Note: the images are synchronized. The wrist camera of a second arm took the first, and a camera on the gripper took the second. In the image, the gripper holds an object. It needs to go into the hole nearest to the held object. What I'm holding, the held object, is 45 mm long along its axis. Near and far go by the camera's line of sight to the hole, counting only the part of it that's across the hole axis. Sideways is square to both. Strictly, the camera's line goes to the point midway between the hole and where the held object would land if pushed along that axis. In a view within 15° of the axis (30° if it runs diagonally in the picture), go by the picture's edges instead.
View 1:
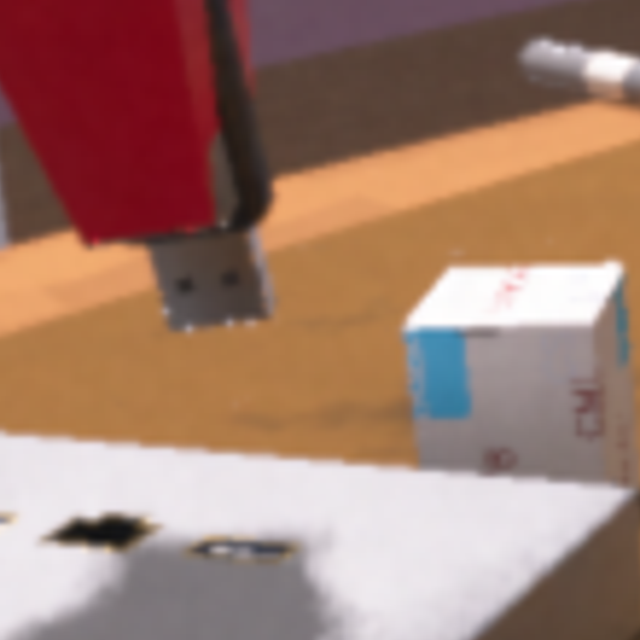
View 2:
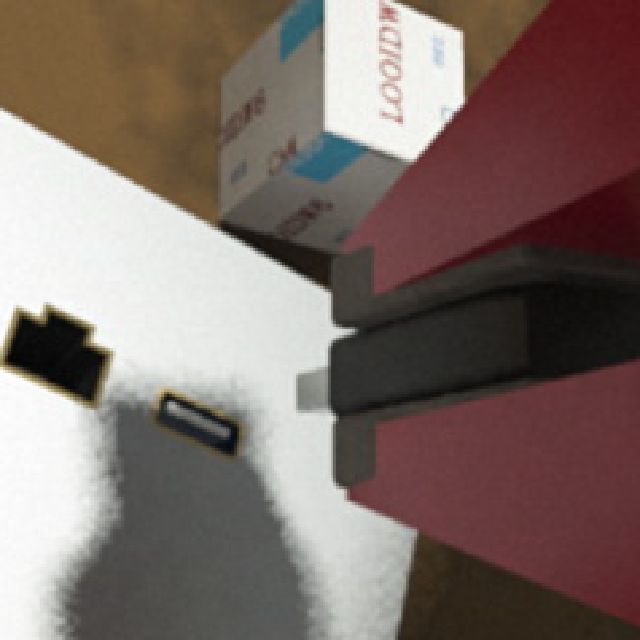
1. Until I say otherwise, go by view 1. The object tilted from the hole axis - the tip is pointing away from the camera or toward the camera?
Away
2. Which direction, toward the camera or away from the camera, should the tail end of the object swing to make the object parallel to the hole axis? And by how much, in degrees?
Away, 8°
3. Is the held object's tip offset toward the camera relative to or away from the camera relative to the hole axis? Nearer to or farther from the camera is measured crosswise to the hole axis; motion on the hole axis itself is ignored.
Toward
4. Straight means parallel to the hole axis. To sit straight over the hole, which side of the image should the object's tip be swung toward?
Left
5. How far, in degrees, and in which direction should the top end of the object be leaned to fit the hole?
7° to the right
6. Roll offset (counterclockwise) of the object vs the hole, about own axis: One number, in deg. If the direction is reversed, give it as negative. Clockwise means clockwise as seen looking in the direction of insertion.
21
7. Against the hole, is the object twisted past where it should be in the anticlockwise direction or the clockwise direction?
anticlockwise
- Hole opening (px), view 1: [241, 549]
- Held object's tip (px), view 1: [223, 318]
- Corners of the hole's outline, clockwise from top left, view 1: [186, 552], [209, 537], [295, 546], [274, 562]
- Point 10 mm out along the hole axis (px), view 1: [229, 471]
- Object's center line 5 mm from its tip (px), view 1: [212, 279]
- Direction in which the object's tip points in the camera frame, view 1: [0.18, 0.86, 0.48]
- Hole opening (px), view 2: [199, 424]
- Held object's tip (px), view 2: [340, 396]
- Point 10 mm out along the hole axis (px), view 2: [234, 405]
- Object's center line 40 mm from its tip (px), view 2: [561, 344]
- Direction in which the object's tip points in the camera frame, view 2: [-0.52, 0.01, 0.85]
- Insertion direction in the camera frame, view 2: [-0.58, 0.18, 0.80]
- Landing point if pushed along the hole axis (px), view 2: [220, 456]
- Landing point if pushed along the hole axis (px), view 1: [257, 562]
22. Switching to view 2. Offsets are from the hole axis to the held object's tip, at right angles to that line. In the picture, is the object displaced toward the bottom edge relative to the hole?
Yes
